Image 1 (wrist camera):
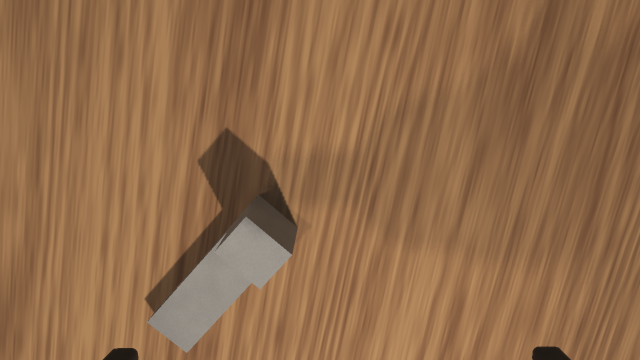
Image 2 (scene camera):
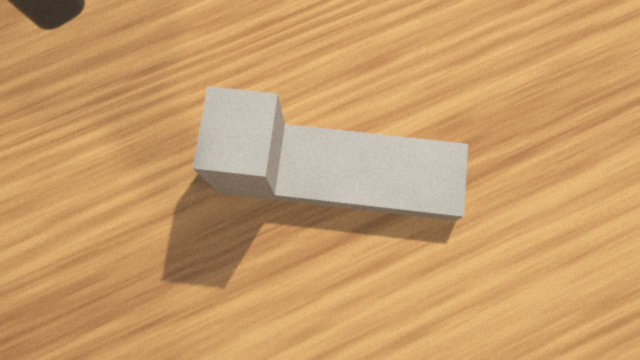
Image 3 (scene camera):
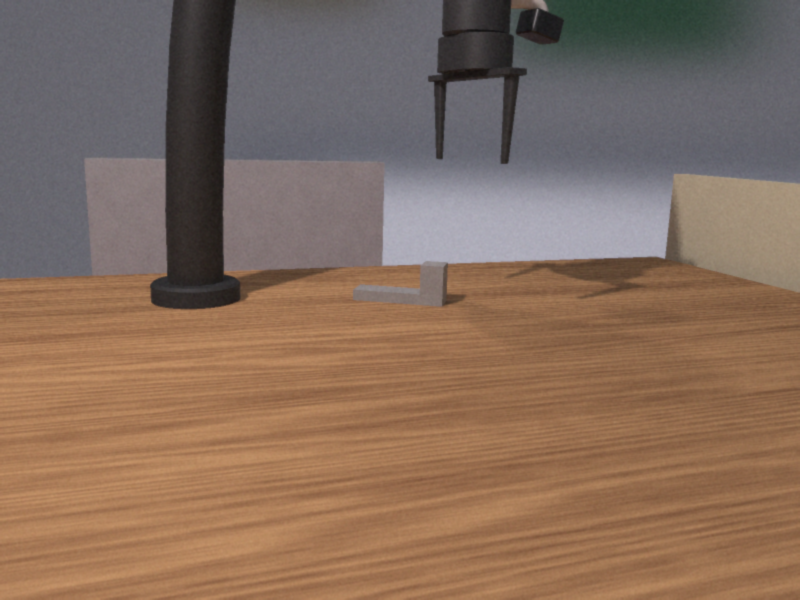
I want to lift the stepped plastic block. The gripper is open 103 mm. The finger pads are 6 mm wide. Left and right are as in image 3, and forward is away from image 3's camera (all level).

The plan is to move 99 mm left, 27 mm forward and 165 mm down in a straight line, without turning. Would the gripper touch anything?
Yes
